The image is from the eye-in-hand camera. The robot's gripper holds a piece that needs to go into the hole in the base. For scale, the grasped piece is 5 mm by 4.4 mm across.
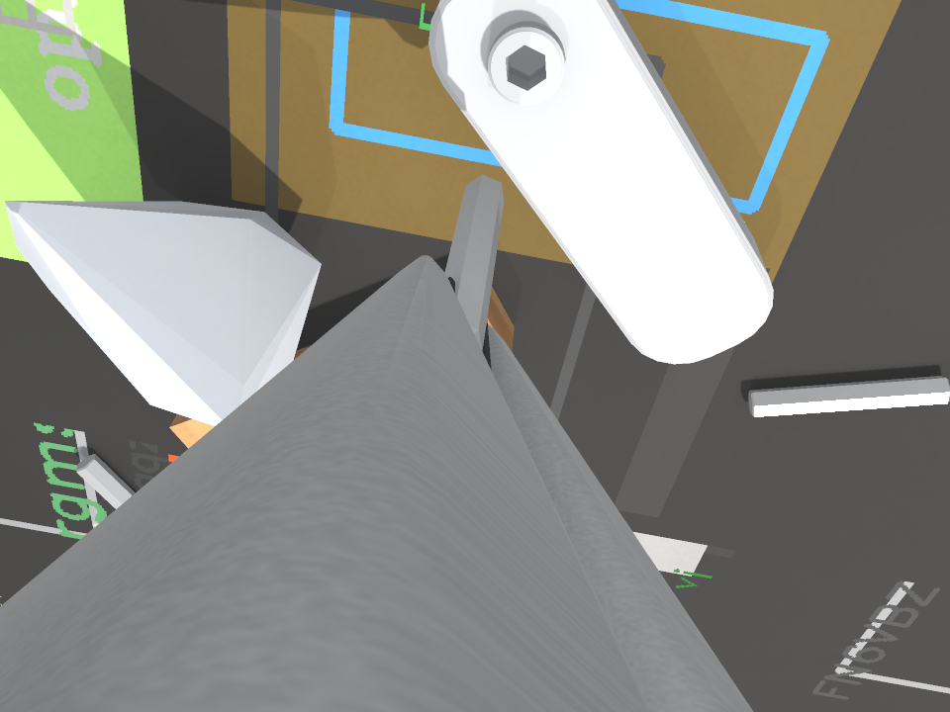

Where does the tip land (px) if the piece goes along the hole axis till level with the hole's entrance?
(490, 161)
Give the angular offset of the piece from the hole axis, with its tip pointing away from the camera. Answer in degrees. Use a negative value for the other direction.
0
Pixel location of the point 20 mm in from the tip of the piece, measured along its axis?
(468, 278)
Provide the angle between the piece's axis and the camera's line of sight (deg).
26 degrees
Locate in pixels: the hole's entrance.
(526, 68)
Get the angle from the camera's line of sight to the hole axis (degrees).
17 degrees
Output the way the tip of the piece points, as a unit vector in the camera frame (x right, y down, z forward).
[0.09, -0.59, 0.80]
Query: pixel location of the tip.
(485, 192)
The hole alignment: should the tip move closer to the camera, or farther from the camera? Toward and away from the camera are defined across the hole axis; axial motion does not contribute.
Closer
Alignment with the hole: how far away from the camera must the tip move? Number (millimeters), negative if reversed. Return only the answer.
-13
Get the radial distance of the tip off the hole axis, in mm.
13 mm
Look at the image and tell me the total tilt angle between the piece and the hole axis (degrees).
0 degrees
